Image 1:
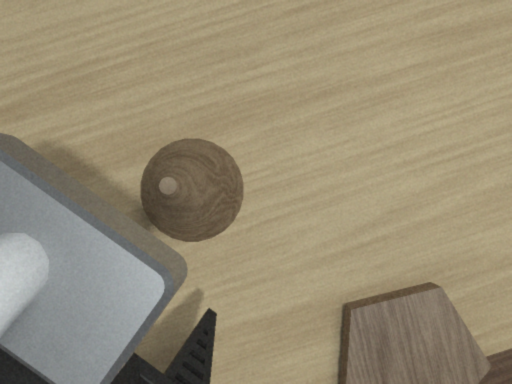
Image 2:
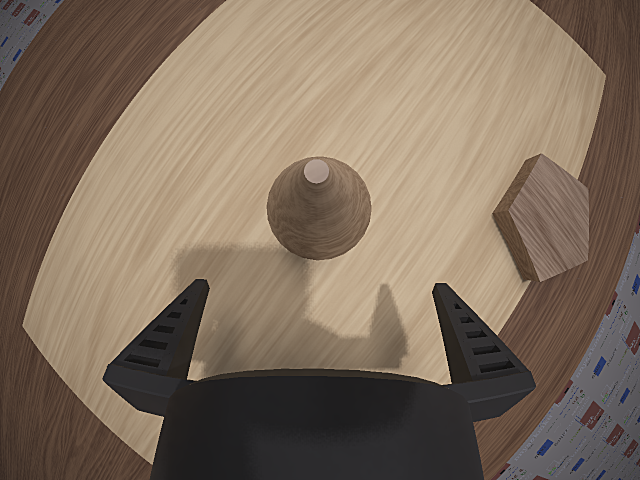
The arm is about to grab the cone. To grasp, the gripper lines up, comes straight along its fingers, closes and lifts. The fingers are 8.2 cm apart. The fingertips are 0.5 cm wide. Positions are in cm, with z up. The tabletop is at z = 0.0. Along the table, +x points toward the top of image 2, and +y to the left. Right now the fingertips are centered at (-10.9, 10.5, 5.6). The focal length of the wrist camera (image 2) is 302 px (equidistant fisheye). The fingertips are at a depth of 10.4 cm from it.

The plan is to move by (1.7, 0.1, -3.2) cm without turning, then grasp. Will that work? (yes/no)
no

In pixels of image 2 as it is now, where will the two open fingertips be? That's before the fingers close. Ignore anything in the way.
(230, 240) and (406, 243)

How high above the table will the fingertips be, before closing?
2.4 cm
